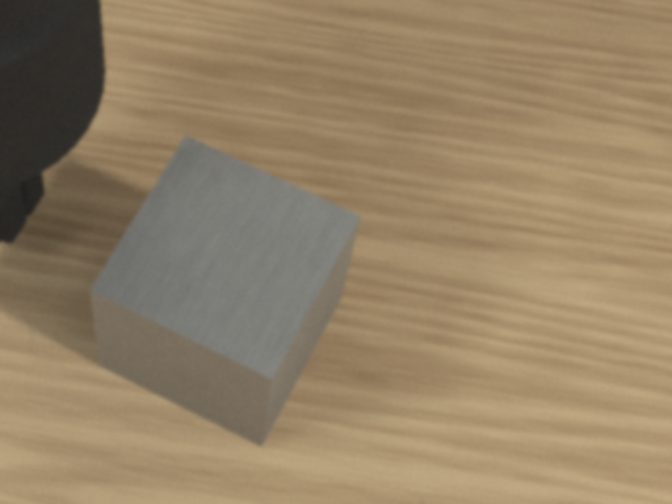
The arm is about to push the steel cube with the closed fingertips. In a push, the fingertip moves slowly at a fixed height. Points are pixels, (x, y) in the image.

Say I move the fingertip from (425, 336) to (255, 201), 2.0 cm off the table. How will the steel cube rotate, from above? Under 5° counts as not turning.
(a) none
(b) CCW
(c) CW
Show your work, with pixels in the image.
In the image, it goes mostly left.
The center of mass is at (224, 294). Projected to the push's height, it's at (223, 300).
The push's line passes above the center of mass.
Pushing left, above the center of mass, turns it counterclockwise.
Answer: b
